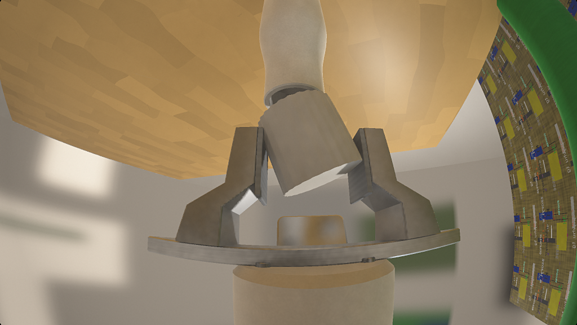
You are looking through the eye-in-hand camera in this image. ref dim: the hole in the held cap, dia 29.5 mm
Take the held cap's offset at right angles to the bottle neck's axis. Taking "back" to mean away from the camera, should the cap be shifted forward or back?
back
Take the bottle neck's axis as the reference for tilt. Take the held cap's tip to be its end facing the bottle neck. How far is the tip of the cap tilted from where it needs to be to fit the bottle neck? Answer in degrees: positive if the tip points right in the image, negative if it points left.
-21°
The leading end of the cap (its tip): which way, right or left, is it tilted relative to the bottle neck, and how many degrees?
Left, 21°
